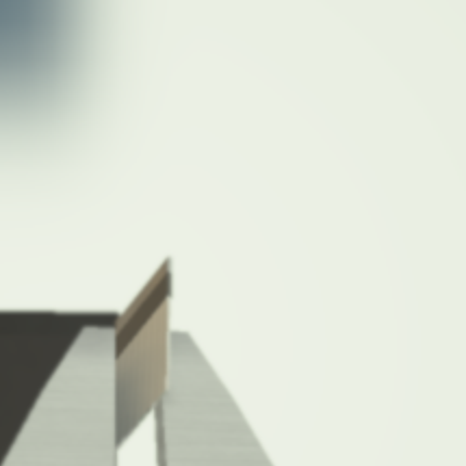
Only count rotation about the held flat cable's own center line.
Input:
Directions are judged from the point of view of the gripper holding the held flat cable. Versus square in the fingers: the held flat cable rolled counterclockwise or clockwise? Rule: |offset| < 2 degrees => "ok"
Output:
clockwise
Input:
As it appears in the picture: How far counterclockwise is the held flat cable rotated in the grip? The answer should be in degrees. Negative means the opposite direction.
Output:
-31.7
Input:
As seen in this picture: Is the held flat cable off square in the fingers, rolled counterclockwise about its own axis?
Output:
no
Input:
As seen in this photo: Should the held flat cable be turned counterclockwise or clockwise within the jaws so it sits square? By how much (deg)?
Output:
counterclockwise, 31.7 degrees
